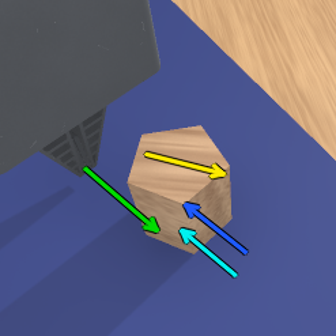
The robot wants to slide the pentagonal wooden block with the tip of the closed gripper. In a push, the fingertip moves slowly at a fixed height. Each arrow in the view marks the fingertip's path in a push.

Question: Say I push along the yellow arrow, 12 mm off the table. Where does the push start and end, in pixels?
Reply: From [146, 154] to [223, 173]

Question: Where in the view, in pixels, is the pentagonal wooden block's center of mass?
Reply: [182, 190]

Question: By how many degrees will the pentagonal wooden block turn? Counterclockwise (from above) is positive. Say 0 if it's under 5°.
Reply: -53
